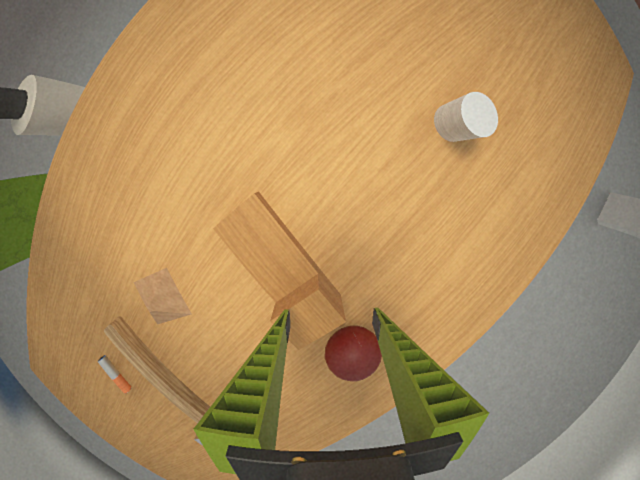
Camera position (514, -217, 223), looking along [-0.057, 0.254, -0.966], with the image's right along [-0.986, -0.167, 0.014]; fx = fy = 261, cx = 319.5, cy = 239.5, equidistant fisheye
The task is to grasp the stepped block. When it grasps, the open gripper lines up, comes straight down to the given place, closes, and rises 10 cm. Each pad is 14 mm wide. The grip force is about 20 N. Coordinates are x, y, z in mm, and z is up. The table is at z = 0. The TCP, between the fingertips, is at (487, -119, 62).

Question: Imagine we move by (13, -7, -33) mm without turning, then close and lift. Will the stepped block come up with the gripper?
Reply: No
